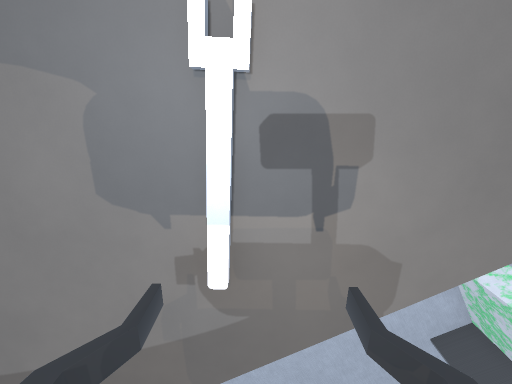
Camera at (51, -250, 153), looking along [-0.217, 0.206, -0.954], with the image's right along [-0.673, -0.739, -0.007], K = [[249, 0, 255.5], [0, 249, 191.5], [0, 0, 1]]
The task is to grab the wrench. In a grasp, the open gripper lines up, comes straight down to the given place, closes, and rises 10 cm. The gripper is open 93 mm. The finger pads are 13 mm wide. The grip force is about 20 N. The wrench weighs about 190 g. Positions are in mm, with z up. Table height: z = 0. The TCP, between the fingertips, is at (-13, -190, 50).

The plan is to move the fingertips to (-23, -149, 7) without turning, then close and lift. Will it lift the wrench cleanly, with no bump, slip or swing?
No.
